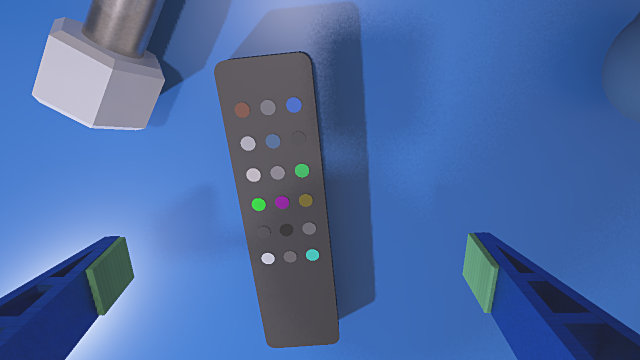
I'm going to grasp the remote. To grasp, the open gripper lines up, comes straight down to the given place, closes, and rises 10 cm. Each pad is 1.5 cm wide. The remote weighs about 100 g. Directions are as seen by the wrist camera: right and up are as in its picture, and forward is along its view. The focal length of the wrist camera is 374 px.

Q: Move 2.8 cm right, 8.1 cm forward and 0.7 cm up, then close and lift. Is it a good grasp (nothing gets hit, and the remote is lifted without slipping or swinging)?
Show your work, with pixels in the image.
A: Open fingertips: (258, 213) and (458, 211)
Their height above the table: 0.9 cm
Way in: a finger hits the remote at (251, 208).
Answer: No.
